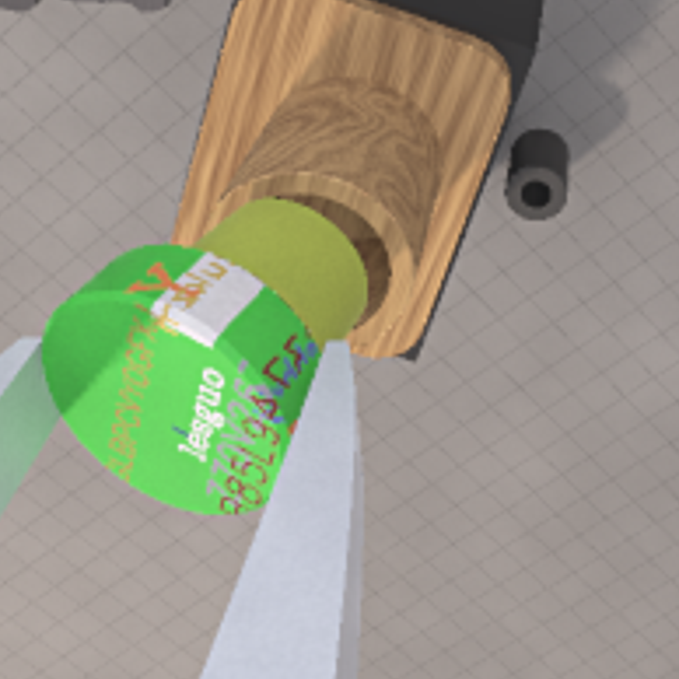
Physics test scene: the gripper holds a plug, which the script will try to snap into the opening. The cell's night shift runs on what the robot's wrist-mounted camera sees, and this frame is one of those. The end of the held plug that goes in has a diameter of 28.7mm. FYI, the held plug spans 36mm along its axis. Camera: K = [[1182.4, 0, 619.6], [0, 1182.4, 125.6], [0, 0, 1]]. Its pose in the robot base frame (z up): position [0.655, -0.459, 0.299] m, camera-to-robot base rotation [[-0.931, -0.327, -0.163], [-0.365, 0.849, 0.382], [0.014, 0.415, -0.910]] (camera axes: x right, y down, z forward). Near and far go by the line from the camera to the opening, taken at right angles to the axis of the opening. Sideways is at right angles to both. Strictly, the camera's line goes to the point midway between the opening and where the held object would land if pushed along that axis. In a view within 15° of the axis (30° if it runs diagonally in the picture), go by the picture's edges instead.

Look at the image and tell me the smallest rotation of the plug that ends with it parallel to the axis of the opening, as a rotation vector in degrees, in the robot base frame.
[11, -15, 0]
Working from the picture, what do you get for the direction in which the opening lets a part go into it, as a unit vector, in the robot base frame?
[0.00, 0.00, -1.00]
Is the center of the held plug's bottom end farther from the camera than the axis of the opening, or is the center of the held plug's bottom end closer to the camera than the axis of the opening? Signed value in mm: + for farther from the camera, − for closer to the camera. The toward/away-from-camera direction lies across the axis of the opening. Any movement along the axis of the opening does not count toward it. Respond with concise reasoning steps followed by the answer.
Leading end at [295, 267], opening at [306, 268]
Gap along the axis ≈ 7.7 mm
Pushed straight in, it lands at [306, 243]
Its miss has a component of 22.6 px closer to the camera
Scale that way ≈ 4.97 px/mm
Offset = 22.6 / 4.97 = 4.5 mm
Answer: -4.5
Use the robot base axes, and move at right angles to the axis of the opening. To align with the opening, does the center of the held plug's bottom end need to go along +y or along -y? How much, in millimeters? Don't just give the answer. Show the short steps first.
Move right ≈ 1.7 mm, along [-1.00, 0.08, 0.00]
Move farther from the camera ≈ 4.5 mm, along [0.08, 1.00, 0.00]
y: 1.7 × 0.08 + 4.5 × 1.0 = 4.6 mm
Answer: 4.6 mm +y
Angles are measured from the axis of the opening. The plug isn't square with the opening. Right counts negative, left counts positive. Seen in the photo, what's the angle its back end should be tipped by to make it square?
-14°
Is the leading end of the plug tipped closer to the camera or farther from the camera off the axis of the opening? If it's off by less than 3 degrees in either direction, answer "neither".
Closer
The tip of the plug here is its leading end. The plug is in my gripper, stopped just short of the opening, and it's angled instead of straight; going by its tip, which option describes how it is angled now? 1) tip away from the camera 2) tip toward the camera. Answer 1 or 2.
2
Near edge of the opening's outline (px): [336, 201]
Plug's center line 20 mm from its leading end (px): [224, 343]
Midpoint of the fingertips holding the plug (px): [194, 374]
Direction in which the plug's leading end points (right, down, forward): [0.30, -0.47, 0.83]
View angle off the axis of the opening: 34 degrees
